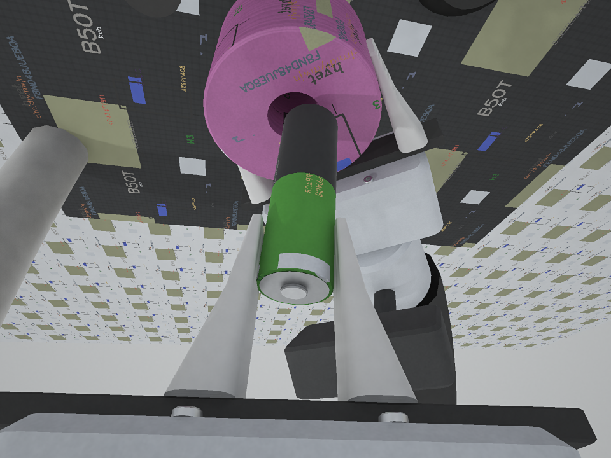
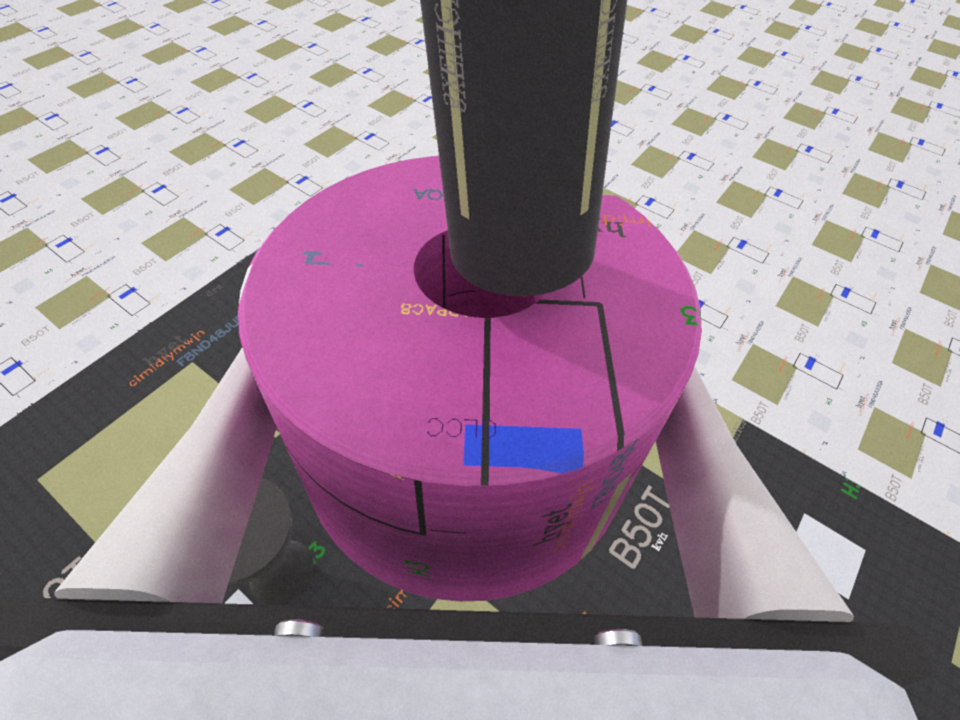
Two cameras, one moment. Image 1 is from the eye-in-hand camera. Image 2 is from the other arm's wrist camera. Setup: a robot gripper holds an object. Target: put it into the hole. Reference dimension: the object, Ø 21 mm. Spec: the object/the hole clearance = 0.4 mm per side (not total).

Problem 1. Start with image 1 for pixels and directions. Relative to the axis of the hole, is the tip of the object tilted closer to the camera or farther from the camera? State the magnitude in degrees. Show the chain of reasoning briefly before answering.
If it were straight, the object would be seen about 36° from end-on
It's seen about 37° from end-on
Its back end leans 37 - 36 = 1° farther from the camera, so its tip points closer to the camera
Final answer: Closer, 1°

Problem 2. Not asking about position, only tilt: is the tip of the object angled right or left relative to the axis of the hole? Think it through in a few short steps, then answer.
Tip at (310, 126)
50 mm back along its center line: (300, 229)
If it were straight, that would be at (316, 228)
The difference has a component of 15.8 px left
At about 3.31 px/mm, that's 15.8 / 3.31 = 4.8 mm
Its back end leans asin(4.8 / 50) = 6° that way, so its tip points right
Final answer: Right

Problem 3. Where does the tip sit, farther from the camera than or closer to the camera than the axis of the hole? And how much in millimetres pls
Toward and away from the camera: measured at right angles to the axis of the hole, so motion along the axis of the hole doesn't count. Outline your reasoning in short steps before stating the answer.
Image 1: tip at (310, 126), hole at (294, 117)
Image 2: tip at (522, 248), hole at (482, 267)
Let g be the gap along the axis, d the offset away from image 1's camera, and s the offset to the right in image 1
s ≈ 6.2 mm
In image 1 it looks 3.6 mm out along the axis: 0.57 g + 0.82 d - 0.03 s = 3.6
In image 2 it looks 3.0 mm out along the axis: 0.75 g - 0.61 d - 0.25 s = 3.0
Solving: g = 6.3 mm, d = 0.3 mm
Final answer: Farther, 0.3 mm

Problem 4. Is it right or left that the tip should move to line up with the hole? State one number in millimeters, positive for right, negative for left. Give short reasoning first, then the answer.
Tip at (310, 126), hole at (294, 117)
Gap along the axis ≈ 6.3 mm
Pushed straight in, it lands at (310, 117)
Its miss has a component of 15.4 px right
Scale that way ≈ 2.51 px/mm
Offset = 15.4 / 2.51 = 6.1 mm
Final answer: -6.1

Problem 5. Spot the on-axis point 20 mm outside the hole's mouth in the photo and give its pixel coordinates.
(295, 149)

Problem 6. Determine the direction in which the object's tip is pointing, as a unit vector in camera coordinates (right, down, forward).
[0.07, -0.80, 0.60]

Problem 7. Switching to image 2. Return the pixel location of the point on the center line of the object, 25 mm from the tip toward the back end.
(522, 70)

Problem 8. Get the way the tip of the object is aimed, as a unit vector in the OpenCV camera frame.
[0.05, 0.65, 0.76]

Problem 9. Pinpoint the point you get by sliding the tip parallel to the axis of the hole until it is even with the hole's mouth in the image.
(518, 280)

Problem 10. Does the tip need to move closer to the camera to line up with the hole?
No
